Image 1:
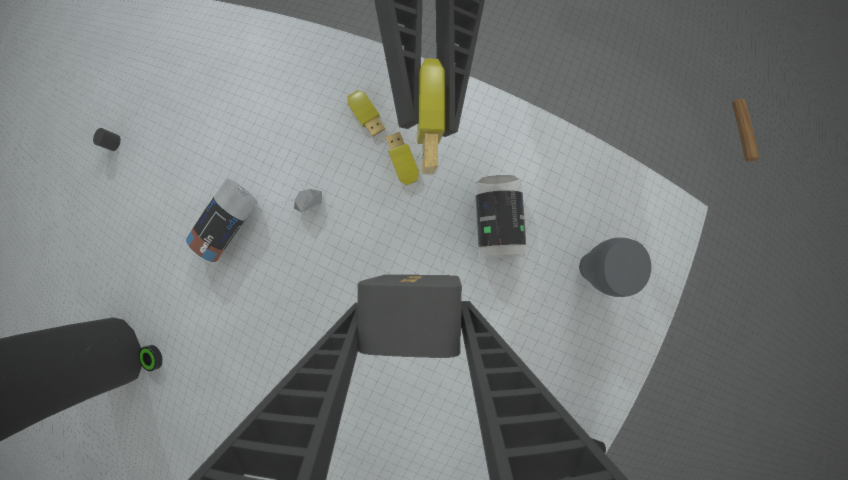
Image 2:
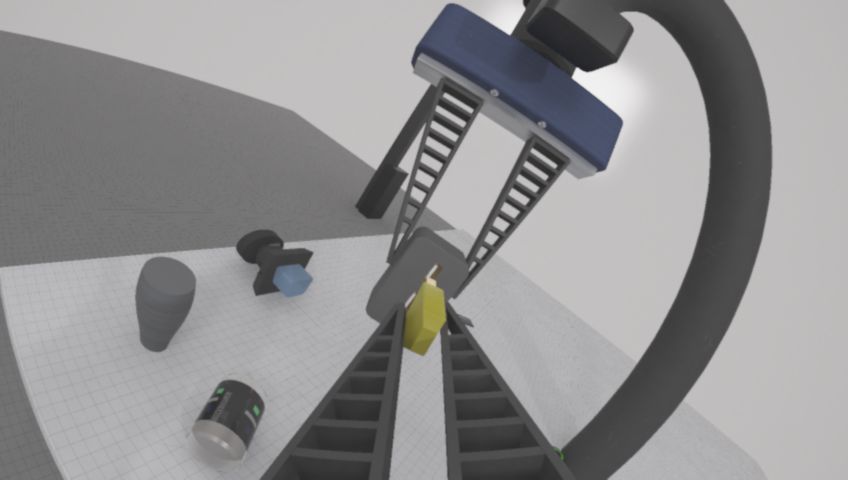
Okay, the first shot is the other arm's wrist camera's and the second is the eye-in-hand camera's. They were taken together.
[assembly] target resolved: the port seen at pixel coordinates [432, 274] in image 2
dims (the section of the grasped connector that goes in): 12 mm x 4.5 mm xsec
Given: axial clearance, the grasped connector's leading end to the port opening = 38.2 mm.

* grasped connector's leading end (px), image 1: [429, 170]
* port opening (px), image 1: [408, 280]
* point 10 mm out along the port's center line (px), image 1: [409, 252]
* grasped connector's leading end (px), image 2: [424, 290]
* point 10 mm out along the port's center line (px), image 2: [432, 281]
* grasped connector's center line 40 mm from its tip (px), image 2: [423, 339]
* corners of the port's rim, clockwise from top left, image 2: [435, 262], [443, 267], [429, 285], [421, 280]
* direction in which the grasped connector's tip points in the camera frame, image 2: [0.01, -0.27, 0.96]
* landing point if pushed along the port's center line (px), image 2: [425, 261]
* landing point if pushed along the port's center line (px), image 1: [428, 281]

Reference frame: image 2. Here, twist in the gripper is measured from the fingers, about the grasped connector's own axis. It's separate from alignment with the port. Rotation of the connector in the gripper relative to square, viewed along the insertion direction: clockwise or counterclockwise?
Clockwise

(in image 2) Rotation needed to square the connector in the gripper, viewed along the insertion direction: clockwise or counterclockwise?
Counterclockwise

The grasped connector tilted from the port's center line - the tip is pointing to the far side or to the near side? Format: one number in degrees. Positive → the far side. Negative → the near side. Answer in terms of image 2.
0

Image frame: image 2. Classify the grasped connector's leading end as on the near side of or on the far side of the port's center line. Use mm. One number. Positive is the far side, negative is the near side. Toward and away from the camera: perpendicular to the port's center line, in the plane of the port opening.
-7.3

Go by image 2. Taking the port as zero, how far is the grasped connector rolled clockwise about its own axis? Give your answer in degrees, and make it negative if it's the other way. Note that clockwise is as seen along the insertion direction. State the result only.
-9

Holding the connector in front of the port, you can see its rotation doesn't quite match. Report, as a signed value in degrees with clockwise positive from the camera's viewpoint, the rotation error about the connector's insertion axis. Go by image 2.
-9 degrees

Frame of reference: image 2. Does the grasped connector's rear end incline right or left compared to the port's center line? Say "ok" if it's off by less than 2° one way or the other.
ok
